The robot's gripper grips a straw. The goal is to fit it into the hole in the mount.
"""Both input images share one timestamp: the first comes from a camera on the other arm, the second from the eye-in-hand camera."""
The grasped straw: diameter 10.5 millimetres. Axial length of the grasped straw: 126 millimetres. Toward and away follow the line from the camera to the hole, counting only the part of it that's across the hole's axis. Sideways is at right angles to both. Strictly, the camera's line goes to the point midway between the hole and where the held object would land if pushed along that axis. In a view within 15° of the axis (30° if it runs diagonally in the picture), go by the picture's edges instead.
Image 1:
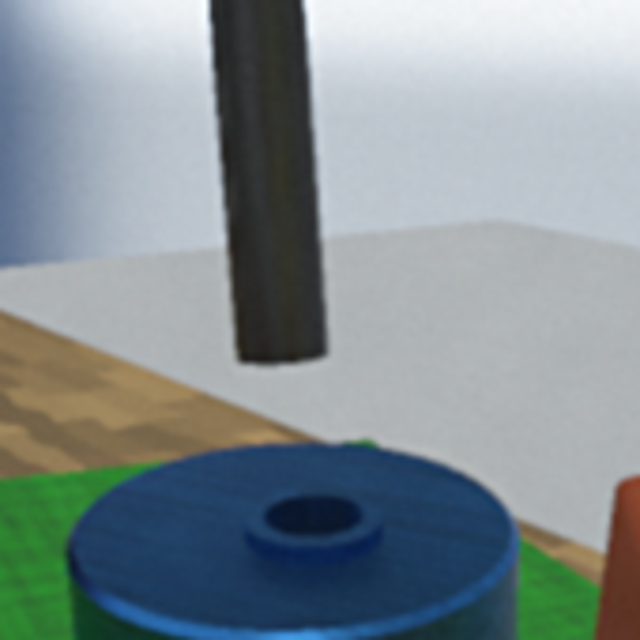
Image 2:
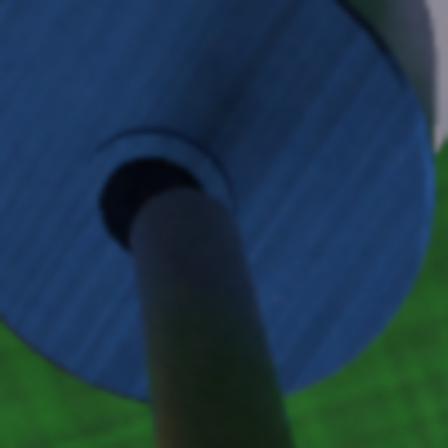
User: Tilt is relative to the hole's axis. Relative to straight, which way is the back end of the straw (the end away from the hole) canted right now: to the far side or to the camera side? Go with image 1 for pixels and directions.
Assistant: Far side
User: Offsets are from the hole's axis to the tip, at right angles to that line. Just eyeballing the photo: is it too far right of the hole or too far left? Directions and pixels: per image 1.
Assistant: It's too far left.
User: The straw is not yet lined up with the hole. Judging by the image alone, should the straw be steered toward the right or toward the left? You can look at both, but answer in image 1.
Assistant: Toward the right
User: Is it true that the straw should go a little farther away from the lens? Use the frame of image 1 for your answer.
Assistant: No
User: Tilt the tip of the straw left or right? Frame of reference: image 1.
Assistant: Left
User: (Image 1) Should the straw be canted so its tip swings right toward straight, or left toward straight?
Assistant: Left
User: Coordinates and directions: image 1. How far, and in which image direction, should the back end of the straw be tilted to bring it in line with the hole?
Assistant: 2.3° to the right
